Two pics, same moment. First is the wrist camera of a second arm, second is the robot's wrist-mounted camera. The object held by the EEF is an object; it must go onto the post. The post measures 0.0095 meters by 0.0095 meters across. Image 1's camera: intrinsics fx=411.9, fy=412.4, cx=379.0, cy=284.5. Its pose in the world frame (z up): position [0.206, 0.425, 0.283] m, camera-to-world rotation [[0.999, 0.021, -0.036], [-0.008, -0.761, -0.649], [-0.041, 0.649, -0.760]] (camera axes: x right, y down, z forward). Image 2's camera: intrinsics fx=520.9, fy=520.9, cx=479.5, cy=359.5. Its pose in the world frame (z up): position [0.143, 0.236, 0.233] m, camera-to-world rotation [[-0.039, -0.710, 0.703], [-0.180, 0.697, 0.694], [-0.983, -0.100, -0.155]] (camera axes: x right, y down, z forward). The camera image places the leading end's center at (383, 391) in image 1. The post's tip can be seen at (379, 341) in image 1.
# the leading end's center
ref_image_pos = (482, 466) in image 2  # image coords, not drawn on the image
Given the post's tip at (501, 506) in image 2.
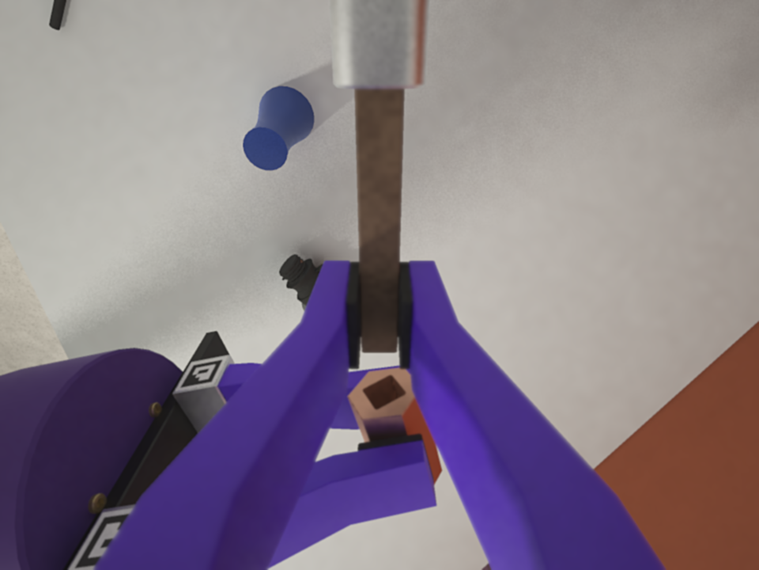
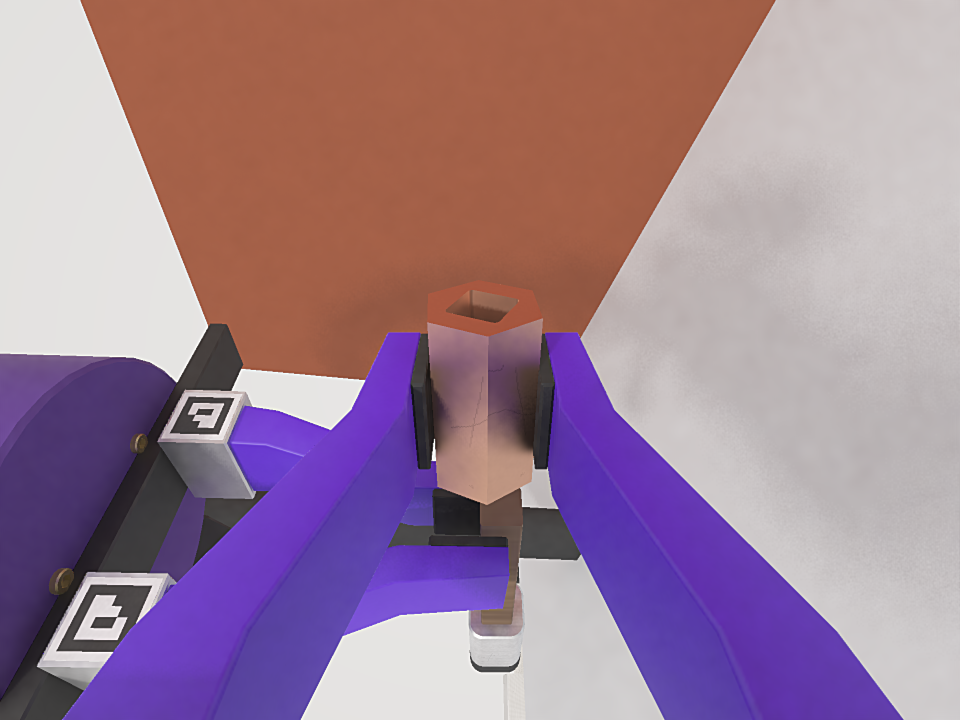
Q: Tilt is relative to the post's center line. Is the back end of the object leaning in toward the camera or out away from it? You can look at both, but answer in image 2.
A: away
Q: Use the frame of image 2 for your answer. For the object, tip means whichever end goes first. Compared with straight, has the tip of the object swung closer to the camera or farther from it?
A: closer
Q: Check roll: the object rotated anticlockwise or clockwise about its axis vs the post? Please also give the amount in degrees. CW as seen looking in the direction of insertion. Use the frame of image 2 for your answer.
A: 26 deg clockwise
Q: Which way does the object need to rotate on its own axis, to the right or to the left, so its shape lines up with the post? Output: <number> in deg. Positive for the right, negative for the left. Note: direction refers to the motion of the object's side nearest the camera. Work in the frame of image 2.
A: 26
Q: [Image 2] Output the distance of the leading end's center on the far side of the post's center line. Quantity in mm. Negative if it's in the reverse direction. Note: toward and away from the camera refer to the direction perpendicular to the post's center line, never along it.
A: 1.1
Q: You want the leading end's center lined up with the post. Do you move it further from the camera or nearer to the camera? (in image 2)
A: Nearer
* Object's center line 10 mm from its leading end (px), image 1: (391, 415)
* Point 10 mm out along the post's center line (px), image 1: (379, 369)
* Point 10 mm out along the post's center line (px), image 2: (502, 482)
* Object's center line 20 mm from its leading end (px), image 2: (482, 387)
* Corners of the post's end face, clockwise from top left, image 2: (480, 487), (521, 487), (523, 525), (480, 525)
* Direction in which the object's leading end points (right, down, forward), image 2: [0.00, 0.85, 0.53]
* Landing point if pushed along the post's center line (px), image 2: (482, 501)
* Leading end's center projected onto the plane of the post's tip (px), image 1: (384, 351)
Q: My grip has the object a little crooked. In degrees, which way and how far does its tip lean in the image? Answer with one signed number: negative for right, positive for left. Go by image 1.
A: 13°
